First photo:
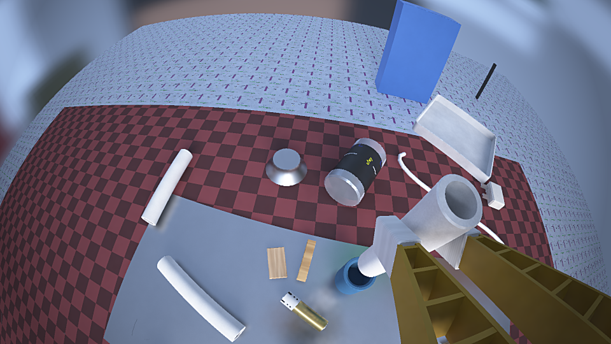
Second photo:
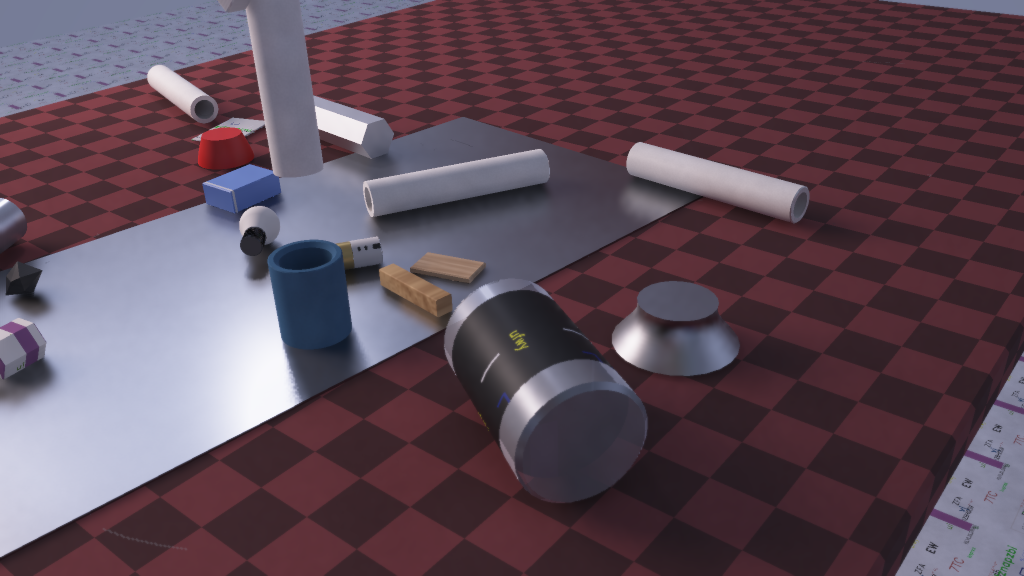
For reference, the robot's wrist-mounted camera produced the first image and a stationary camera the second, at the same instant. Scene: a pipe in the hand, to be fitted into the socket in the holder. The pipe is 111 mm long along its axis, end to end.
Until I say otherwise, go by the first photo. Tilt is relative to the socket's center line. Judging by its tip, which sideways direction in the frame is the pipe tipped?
Right

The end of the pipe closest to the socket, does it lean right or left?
It leans right.

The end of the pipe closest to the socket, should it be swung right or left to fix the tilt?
It should be swung left.

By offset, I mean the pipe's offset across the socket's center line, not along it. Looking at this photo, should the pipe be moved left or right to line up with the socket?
It should be moved right.

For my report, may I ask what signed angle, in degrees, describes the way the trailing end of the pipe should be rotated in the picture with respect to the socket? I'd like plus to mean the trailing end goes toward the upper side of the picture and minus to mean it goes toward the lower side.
+3.8°

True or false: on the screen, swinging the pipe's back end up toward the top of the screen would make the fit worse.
False

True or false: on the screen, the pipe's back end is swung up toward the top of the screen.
False
